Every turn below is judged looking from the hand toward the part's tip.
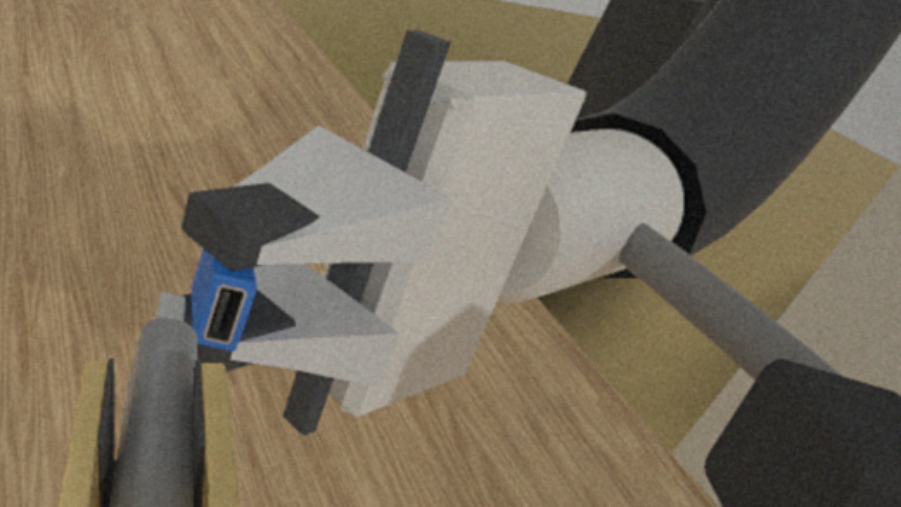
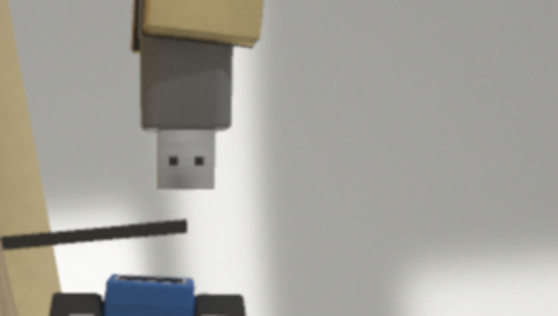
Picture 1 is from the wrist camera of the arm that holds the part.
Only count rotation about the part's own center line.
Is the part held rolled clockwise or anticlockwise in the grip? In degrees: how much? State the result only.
12° clockwise
